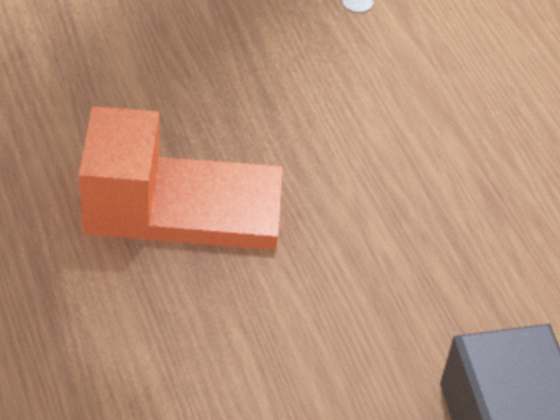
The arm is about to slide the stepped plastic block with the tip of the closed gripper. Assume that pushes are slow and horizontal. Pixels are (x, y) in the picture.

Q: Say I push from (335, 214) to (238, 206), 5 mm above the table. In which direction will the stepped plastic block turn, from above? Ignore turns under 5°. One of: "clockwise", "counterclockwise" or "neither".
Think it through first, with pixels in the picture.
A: In the picture, it goes mostly left.
The center of mass is at (151, 182). Projected to the push's height, it's at (152, 199).
The push's line passes through the center of mass.
Pushing left, through the center of mass, slides it with almost no turn.
Answer: neither
